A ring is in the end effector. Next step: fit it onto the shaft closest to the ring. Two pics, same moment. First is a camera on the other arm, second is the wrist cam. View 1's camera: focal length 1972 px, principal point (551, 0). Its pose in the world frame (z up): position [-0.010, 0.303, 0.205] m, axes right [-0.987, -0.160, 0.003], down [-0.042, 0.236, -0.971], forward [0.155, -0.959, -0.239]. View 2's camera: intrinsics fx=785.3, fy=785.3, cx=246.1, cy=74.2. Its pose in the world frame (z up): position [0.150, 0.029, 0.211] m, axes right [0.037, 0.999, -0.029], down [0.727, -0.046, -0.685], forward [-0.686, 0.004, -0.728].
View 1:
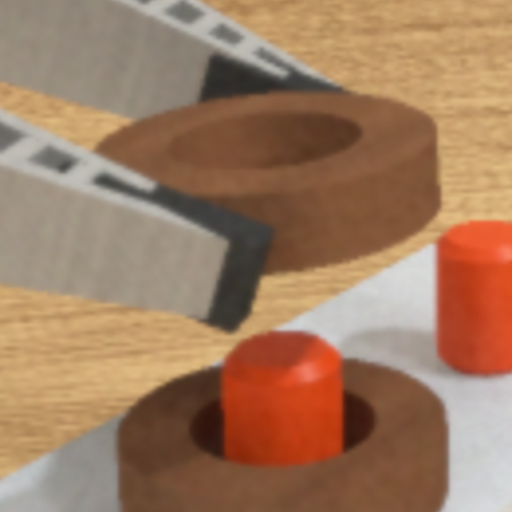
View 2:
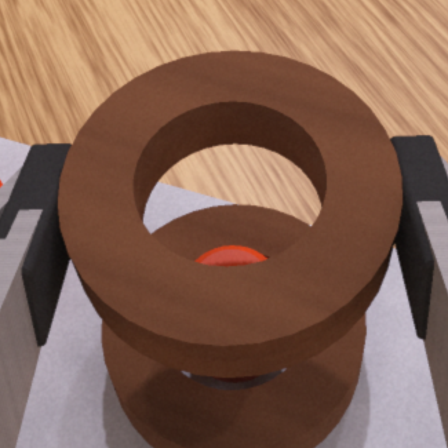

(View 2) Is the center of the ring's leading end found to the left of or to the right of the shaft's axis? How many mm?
Right, 1 mm
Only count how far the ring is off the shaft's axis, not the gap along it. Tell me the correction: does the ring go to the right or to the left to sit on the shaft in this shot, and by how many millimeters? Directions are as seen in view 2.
To the left, 1 millimeter
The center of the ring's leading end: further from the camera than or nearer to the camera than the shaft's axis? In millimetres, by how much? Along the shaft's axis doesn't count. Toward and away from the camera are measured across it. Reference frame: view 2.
0 mm
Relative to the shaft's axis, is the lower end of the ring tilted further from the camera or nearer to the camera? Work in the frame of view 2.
Further
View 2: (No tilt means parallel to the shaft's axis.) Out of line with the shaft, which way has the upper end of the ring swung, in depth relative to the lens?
Toward the lens
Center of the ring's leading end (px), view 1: (271, 215)
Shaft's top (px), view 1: (281, 348)
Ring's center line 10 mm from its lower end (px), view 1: (266, 153)
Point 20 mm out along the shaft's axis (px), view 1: (277, 228)
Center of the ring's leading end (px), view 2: (233, 217)
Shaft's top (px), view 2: (230, 283)
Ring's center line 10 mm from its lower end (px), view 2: (230, 185)
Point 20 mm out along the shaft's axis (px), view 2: (225, 225)
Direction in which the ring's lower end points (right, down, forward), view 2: [0.03, 0.65, 0.76]
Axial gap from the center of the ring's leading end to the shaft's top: 23 mm
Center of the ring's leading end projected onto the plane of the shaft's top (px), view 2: (238, 285)
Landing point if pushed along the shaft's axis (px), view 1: (276, 352)
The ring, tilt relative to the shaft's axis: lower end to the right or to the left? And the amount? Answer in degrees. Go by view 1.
Right, 3°
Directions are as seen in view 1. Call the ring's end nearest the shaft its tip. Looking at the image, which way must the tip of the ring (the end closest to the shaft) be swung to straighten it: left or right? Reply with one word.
left
